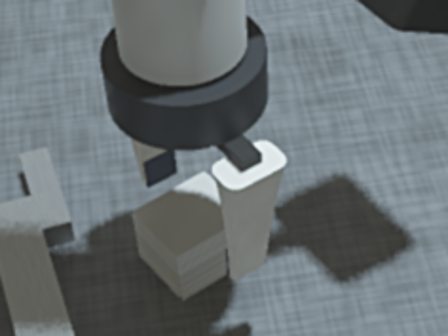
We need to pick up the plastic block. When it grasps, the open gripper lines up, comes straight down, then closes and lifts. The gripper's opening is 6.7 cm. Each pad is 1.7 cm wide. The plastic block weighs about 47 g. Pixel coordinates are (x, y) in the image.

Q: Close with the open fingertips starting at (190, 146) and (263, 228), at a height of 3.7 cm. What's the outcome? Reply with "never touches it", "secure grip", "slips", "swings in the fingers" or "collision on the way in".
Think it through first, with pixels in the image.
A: Way in: clear.
Between the pads: nothing. They close 0.5 cm short of it.
Answer: never touches it
